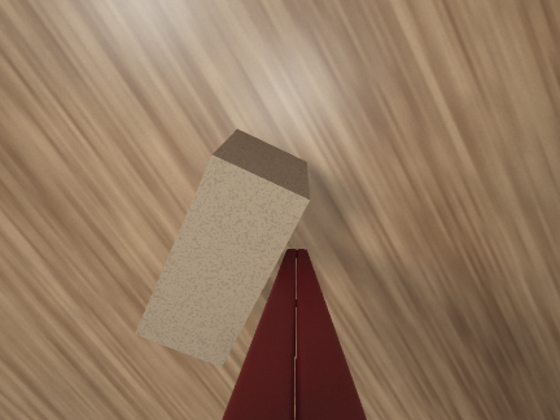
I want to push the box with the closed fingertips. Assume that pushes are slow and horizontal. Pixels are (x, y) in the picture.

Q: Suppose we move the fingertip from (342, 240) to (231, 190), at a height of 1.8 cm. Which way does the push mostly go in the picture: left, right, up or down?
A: left

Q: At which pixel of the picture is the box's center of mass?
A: (230, 238)

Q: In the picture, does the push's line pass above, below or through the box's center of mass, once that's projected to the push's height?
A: Above it

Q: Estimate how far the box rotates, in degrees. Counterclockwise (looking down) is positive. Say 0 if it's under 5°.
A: 42
